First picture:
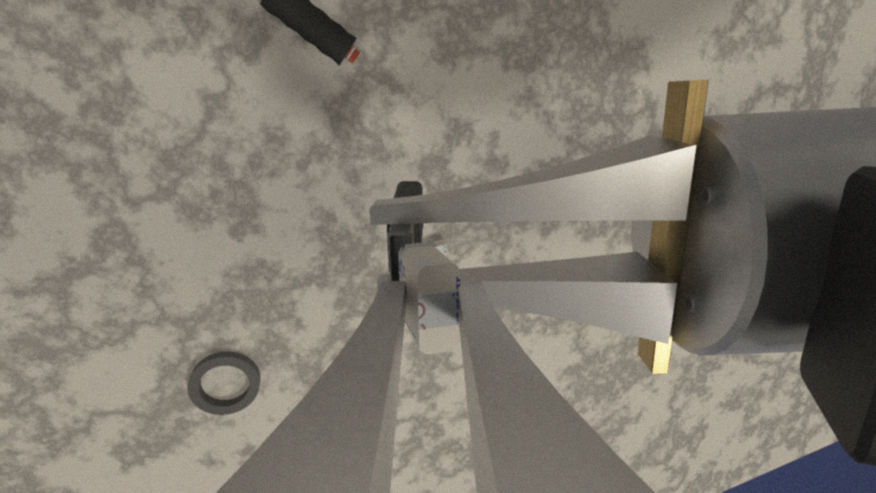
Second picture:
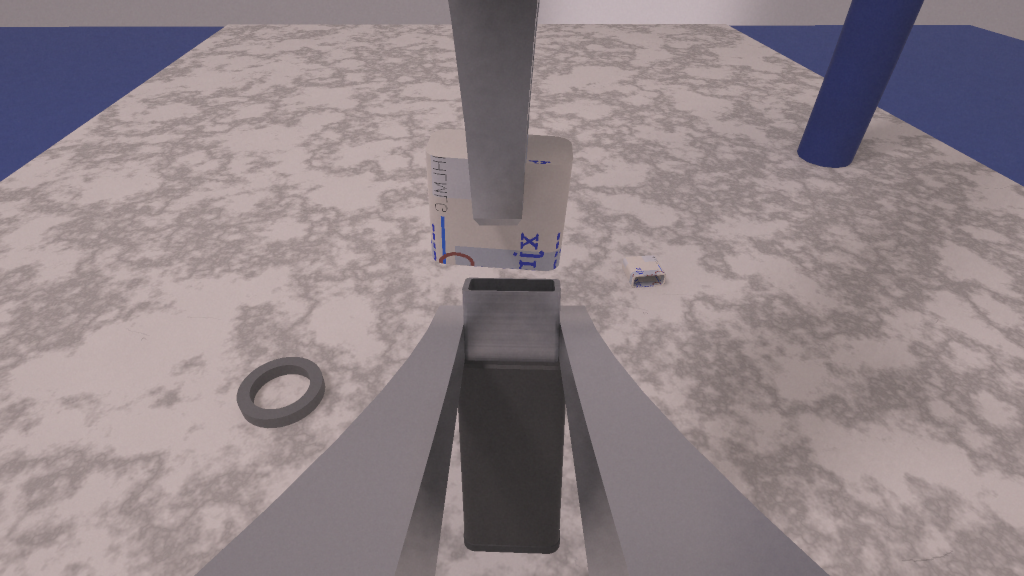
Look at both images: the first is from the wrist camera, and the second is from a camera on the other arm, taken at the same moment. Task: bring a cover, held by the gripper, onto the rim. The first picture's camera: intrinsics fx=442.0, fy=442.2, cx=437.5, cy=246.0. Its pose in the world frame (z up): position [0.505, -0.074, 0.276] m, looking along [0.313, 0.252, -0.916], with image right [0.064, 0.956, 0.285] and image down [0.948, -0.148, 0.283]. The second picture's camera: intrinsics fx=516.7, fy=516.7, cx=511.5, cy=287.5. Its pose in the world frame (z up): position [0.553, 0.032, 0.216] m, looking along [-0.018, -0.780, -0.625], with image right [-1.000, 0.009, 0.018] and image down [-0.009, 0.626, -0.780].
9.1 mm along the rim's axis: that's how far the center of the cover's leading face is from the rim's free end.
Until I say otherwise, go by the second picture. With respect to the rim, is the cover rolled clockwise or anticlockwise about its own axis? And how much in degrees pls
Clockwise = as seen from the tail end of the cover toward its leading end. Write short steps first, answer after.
Across its leading end, its midline runs from (434,246) to (558,255)
Matched to the rim, that would run from (434,247) to (558,255)
So it's rolled about 0°
=> 0 degrees
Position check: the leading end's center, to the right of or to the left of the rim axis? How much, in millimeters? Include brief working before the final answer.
Leading end at (496,251), rim at (511,284)
Gap along the axis ≈ 9.1 mm
Pushed straight on, it lands at (497,295)
Its miss has a component of 14.7 px to the left
Scale that way ≈ 5.0 px/mm
Offset = 14.7 / 5.0 = 2.9 mm
=> left, 2.9 mm
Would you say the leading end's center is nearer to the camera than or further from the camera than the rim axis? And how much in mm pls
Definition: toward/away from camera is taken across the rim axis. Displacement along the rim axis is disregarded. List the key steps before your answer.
The second picture: leading end at (496,251), rim at (511,284)
The first picture: leading end at (417,282), rim at (400,262)
Let g be the gap along the axis, d the offset away from the second picture's camera, and s the offset to the right in the second picture
s ≈ -2.9 mm
In the second picture it looks 6.3 mm out along the axis: 0.92 g + 0.39 d + 0.01 s = 6.3
In the first picture it looks 5.8 mm across the axis (right is positive): -0.97 d - 0.25 s = 5.8
Solving: g = 9.1 mm, d = -5.2 mm
=> nearer, 5.2 mm
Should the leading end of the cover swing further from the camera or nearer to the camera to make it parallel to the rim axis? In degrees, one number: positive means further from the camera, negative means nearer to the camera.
-17
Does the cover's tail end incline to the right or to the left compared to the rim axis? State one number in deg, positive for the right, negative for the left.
3
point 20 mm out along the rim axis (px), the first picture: (396,289)
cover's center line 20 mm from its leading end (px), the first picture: (438,308)
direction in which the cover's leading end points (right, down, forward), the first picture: [-0.30, -0.25, 0.92]
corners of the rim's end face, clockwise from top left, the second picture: (465,277), (559,278), (561,292), (461,291)
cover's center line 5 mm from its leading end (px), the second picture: (497,228)
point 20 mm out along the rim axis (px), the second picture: (511,187)
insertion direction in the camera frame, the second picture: [0.00, 0.92, 0.39]
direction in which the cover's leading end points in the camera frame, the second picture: [-0.05, 0.77, 0.64]
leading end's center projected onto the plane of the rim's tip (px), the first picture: (418,270)
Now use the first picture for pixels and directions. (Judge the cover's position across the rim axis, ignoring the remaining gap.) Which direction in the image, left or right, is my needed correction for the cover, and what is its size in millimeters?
Left, 5.7 mm
